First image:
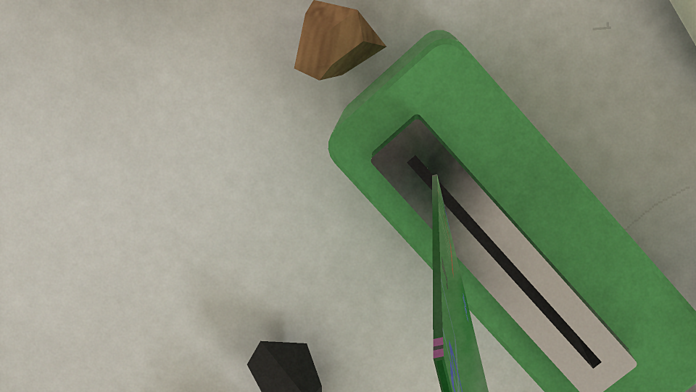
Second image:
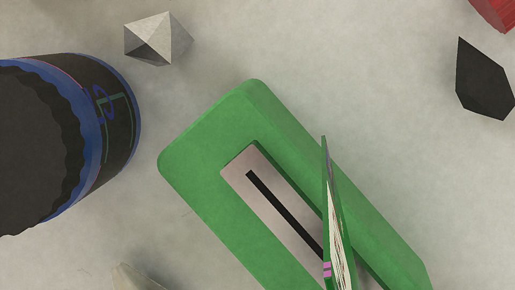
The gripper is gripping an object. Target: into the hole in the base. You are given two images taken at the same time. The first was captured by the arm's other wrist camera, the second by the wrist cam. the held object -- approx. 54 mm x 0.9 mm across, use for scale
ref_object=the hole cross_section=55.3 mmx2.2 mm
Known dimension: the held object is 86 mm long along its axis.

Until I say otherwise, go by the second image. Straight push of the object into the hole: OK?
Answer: Not yet. Turn the object 28.0° counterclockwise, as seen from its back end. Shift the object 8 mm left and 7 mm away from the camera. Then push it straight in.
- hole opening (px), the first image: (506, 264)
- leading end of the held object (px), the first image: (468, 316)
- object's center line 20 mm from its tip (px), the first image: (473, 357)
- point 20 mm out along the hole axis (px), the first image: (518, 299)
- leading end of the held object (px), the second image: (347, 239)
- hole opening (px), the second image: (316, 248)
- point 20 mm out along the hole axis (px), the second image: (314, 276)
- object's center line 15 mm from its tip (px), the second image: (350, 262)
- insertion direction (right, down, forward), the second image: [0.12, -0.18, 0.98]
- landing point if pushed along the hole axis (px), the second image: (347, 226)
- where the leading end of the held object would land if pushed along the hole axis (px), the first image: (464, 295)

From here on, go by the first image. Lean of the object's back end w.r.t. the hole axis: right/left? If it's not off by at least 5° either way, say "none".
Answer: none

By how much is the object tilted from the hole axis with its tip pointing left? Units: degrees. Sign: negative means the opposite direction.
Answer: -1.2
